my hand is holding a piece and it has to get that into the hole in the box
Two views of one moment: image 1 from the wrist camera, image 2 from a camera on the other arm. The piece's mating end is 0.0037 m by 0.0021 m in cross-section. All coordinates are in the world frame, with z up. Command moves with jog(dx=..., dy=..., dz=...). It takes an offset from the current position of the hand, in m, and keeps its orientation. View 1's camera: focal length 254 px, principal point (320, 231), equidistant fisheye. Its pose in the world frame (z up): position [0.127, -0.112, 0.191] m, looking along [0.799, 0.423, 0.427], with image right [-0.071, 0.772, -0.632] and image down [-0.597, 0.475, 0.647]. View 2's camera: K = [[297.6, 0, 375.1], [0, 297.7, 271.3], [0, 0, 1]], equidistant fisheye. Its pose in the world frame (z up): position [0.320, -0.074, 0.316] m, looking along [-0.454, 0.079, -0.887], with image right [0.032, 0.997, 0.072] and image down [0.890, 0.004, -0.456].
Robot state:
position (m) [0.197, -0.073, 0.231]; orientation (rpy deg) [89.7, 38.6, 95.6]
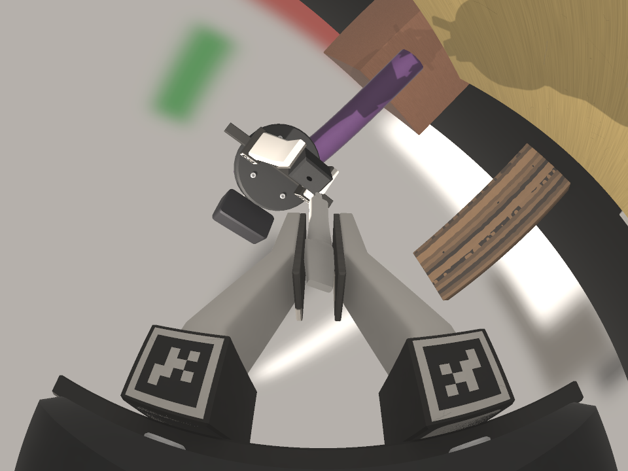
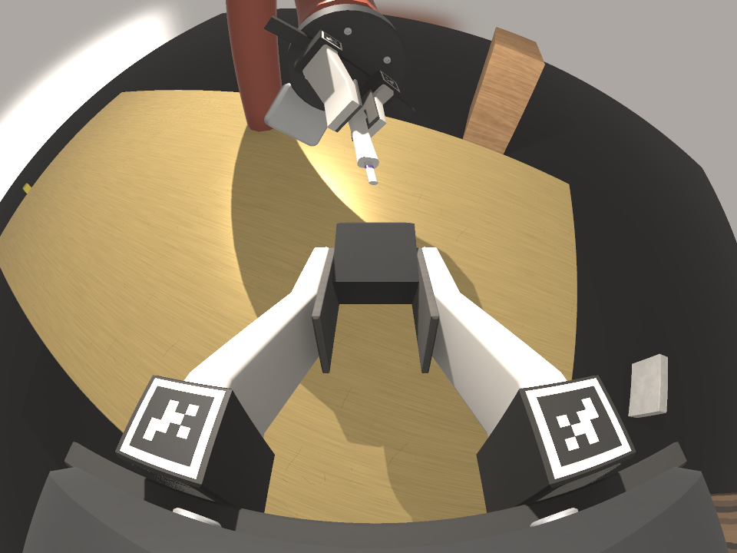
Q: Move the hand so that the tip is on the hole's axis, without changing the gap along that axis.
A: jog(dx=0.000, dy=0.000, dz=0.005)
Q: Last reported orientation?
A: [89.7, 38.6, 95.6]
